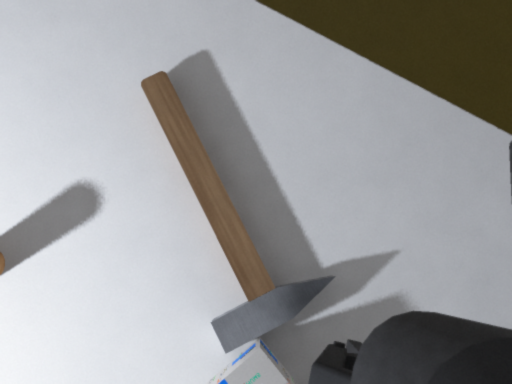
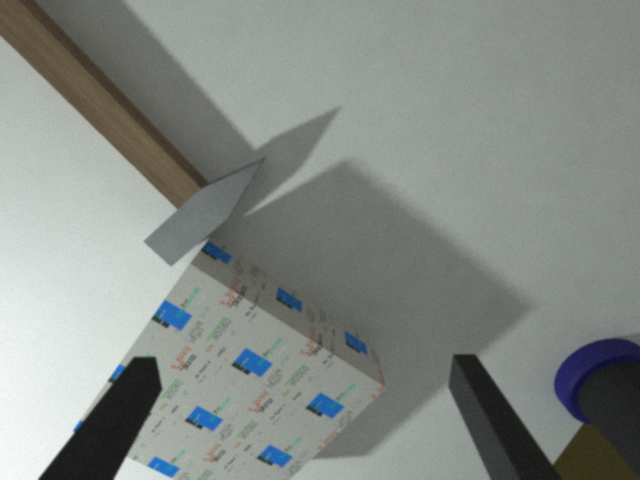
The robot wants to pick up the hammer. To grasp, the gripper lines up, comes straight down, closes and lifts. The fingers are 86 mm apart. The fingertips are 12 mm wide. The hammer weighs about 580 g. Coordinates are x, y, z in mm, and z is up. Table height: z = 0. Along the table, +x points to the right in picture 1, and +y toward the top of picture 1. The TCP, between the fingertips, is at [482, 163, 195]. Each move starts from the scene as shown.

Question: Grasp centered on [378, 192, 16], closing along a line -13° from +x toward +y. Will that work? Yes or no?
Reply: No

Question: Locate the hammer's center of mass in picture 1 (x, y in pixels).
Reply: [258, 296]

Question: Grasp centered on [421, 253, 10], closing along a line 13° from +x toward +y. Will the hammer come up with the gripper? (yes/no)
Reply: no

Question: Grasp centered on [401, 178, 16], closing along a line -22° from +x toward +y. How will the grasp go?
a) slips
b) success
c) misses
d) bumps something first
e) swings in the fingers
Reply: b
